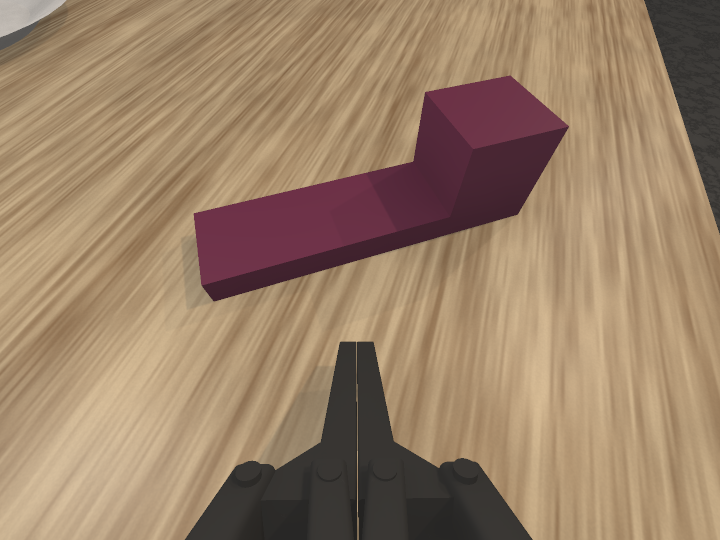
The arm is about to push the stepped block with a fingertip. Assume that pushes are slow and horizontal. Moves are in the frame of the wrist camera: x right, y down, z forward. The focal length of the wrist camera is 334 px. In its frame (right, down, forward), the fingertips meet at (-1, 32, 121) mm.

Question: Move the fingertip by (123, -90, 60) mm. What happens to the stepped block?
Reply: It slides along with almost no turn.
